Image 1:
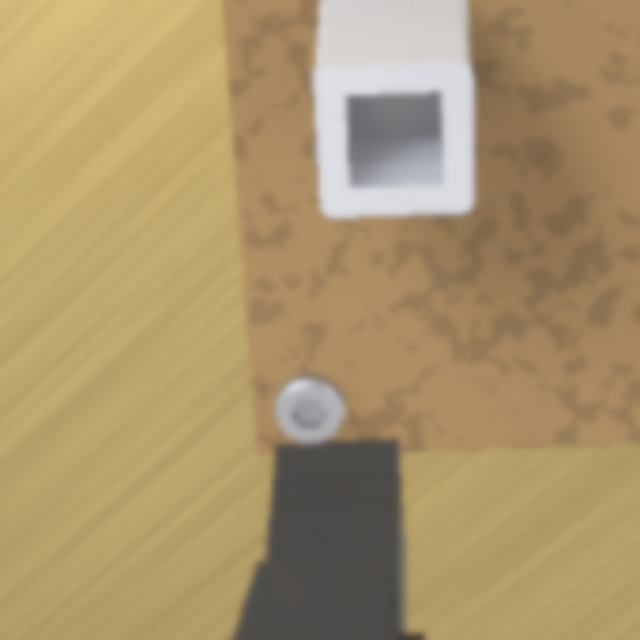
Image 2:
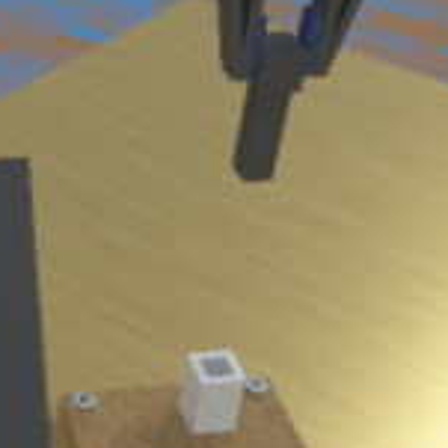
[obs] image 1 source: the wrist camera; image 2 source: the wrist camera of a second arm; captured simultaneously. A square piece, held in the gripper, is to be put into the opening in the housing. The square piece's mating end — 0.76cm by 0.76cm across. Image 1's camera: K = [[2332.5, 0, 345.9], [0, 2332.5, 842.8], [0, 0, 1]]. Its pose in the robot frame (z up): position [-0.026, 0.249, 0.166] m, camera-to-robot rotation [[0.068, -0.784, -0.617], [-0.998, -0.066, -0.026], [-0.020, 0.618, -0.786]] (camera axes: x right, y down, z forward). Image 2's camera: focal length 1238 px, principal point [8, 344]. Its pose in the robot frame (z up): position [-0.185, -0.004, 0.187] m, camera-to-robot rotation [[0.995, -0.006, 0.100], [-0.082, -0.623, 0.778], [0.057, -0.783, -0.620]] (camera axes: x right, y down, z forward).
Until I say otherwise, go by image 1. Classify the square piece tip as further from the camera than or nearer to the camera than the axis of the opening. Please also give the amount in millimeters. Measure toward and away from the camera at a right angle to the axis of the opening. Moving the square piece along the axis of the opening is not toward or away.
0.1 mm further
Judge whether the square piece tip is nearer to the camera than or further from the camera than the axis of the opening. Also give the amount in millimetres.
0.1 mm further
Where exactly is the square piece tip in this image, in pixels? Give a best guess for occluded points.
[341, 492]
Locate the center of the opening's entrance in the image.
[395, 140]
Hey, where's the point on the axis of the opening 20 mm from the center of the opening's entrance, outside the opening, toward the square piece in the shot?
[393, 243]
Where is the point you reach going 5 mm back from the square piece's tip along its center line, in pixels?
[339, 533]
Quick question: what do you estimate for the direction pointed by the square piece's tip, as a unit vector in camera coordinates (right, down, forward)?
[0.02, -0.62, 0.79]
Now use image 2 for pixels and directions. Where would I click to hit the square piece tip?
[251, 174]
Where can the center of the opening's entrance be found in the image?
[216, 366]
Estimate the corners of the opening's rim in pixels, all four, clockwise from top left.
[198, 358], [226, 356], [235, 375], [207, 377]
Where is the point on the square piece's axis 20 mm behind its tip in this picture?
[267, 98]
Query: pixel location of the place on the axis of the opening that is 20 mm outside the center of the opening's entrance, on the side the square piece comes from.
[229, 306]
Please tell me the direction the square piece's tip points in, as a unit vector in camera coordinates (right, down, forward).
[-0.06, 0.78, 0.62]
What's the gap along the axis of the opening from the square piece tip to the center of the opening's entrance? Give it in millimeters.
56.9 mm
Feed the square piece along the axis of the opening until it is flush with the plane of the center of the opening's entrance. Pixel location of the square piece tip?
[213, 359]
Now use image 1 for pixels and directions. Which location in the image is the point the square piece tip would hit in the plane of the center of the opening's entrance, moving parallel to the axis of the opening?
[357, 140]
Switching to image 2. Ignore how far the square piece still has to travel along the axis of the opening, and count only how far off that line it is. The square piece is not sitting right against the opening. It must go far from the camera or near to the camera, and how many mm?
Near to the camera, by 2.8 mm.
